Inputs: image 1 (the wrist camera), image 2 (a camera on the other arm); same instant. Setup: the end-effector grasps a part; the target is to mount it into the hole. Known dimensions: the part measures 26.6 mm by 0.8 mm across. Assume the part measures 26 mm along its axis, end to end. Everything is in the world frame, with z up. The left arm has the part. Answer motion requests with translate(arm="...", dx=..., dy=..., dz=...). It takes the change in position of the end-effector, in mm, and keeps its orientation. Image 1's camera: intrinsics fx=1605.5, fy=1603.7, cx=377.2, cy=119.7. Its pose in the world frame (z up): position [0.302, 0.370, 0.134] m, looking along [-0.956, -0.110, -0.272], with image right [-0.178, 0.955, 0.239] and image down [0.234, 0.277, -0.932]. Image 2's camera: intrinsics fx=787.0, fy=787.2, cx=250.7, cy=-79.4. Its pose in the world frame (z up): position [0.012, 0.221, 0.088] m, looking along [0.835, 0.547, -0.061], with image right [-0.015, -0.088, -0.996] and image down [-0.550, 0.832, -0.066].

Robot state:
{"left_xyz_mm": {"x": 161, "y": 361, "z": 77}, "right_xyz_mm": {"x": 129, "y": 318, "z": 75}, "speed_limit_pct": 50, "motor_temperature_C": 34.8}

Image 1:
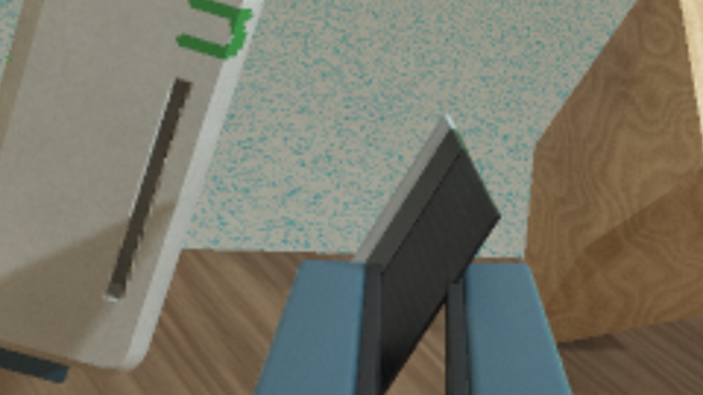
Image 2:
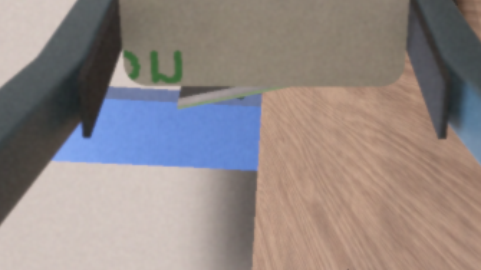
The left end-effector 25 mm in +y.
translate(arm="left", dx=0, dy=25, dz=0)
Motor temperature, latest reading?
34.8 C
